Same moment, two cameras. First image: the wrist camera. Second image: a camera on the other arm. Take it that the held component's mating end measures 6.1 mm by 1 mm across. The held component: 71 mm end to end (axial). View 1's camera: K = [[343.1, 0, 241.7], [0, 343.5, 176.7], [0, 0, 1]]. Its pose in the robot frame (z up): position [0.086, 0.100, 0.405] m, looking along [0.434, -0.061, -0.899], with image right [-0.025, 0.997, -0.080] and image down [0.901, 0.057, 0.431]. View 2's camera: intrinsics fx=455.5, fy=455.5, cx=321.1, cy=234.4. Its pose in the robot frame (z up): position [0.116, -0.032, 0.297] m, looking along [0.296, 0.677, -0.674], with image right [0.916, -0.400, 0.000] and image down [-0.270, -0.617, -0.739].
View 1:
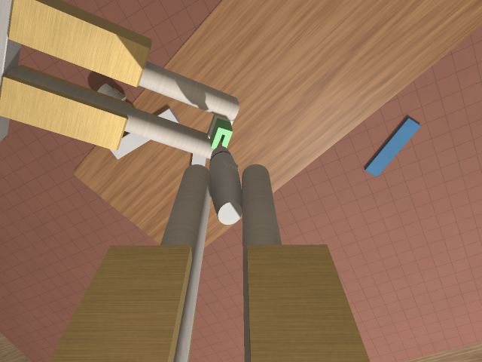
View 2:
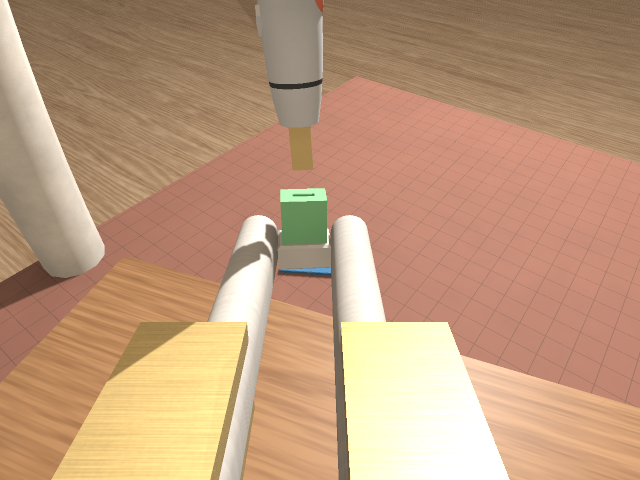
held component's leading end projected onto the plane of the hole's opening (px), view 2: (303, 198)
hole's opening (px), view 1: (221, 139)
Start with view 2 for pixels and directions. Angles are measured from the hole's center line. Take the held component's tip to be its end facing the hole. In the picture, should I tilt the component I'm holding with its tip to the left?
Yes
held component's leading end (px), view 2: (302, 169)
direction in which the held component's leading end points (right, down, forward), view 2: [0.05, 0.86, 0.51]
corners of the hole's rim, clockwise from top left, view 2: (292, 194), (313, 193), (314, 195), (292, 196)
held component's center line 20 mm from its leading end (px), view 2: (297, 101)
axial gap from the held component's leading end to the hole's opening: 9.5 mm
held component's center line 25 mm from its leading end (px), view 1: (221, 164)
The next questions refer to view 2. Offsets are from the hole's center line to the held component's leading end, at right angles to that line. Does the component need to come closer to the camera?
No.
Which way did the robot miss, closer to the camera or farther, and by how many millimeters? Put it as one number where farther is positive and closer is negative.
-2.7 mm
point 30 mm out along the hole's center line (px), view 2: (301, 96)
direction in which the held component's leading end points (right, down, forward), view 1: [-0.13, -0.46, 0.88]
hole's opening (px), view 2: (303, 194)
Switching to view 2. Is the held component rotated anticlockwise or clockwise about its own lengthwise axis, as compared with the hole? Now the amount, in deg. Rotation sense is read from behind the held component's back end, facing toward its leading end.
5 degrees clockwise
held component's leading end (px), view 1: (218, 145)
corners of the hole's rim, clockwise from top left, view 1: (222, 134), (224, 135), (221, 145), (218, 144)
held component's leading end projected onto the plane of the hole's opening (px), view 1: (217, 138)
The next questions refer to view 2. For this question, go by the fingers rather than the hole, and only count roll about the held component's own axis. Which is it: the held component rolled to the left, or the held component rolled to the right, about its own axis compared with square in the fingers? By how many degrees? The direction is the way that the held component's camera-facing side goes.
26 degrees left
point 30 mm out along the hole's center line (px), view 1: (225, 163)
